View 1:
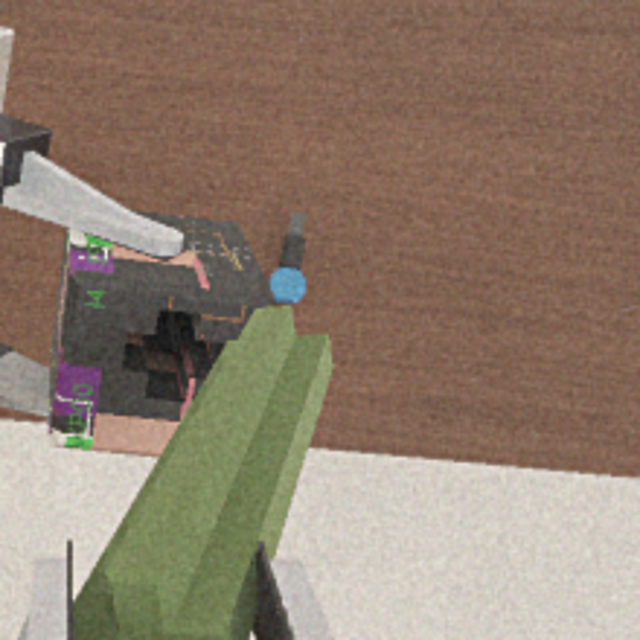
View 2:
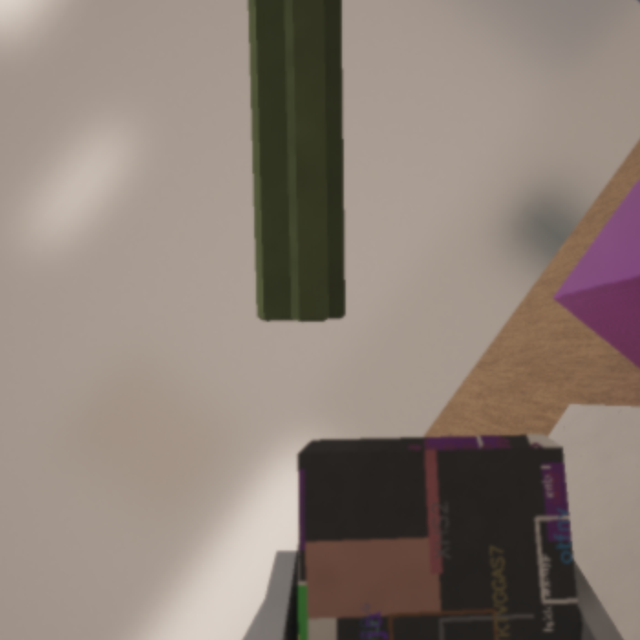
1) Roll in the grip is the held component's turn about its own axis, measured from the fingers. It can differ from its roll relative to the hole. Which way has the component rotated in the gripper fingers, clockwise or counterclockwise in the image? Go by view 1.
Counterclockwise
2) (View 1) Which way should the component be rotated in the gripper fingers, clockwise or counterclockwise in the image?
Clockwise
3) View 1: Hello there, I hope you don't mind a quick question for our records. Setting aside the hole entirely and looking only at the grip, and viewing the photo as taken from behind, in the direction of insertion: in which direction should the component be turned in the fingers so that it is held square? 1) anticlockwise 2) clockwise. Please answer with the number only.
2
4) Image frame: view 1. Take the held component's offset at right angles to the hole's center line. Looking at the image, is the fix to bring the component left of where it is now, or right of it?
The fix is to bring it left.
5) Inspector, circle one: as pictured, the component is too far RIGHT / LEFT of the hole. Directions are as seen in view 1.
Right
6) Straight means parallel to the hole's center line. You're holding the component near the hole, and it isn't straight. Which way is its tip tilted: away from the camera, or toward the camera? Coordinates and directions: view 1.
away
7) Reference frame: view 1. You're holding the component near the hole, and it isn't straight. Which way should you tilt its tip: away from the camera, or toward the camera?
toward
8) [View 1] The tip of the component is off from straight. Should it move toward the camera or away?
toward
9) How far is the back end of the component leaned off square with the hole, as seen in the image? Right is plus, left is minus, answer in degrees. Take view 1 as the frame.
-17°
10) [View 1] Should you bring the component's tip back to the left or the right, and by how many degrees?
The left, 17°
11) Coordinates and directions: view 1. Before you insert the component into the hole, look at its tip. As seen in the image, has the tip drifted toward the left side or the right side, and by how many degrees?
The right side, 17 degrees
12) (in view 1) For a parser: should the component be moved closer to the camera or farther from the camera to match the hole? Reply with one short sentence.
It should be moved farther from the camera.
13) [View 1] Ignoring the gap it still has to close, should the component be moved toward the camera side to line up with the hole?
No
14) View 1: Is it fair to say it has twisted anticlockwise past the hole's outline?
Yes
